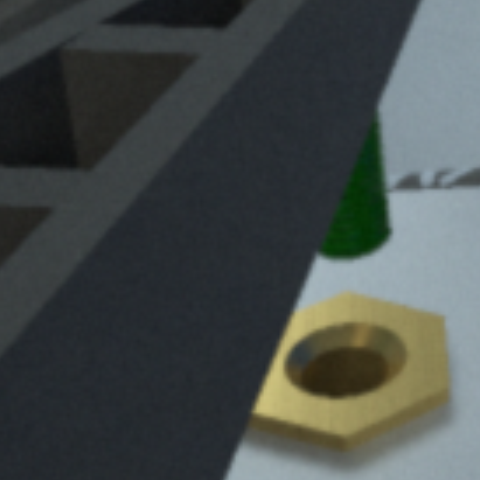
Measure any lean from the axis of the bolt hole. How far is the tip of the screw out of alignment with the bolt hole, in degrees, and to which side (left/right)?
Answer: 8 degrees, right

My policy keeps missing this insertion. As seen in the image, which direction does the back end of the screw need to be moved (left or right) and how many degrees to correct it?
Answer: Right, 8 degrees

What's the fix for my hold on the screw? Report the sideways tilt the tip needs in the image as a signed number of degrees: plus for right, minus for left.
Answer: -8°
